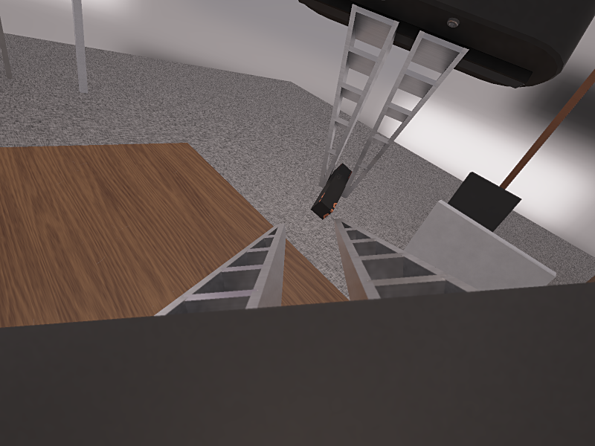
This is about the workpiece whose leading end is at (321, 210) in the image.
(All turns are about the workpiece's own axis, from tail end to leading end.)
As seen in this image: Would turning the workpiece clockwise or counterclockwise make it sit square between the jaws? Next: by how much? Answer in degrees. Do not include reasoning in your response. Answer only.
counterclockwise, 21°
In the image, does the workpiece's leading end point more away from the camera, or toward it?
toward
